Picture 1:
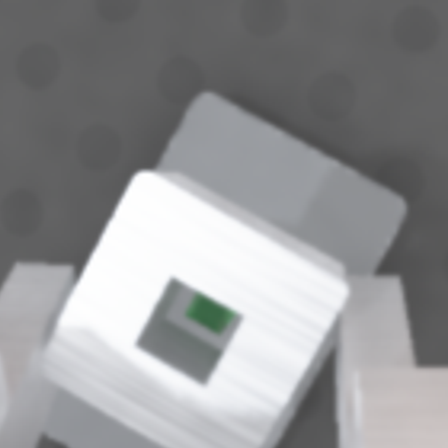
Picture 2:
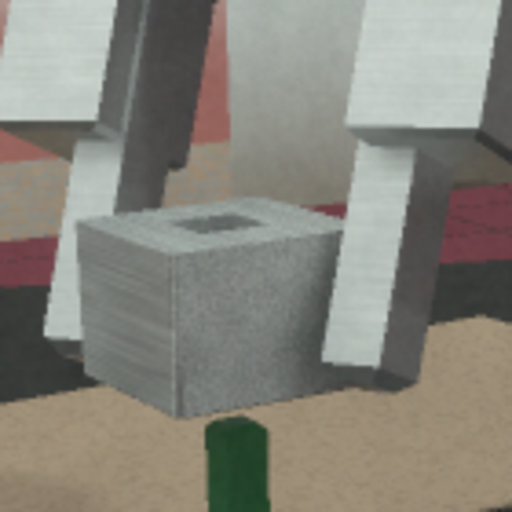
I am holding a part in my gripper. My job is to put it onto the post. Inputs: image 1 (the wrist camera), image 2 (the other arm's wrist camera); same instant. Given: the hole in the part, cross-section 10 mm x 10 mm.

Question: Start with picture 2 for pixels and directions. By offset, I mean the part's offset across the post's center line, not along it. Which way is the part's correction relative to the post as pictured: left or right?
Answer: Right
